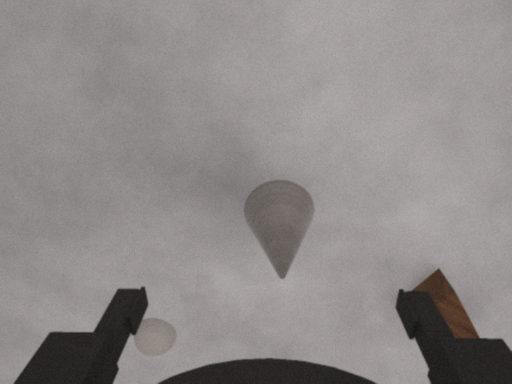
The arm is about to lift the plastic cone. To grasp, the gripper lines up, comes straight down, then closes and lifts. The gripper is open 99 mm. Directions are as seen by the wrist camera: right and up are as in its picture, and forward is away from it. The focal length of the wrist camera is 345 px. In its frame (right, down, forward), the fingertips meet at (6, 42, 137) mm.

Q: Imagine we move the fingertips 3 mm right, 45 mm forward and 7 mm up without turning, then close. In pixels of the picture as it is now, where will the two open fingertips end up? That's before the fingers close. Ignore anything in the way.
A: (178, 257) and (366, 259)

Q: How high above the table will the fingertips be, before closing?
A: 46 mm

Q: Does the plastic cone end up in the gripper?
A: Yes.

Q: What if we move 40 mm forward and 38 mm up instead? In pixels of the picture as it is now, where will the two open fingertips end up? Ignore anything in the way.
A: (171, 198) and (364, 198)
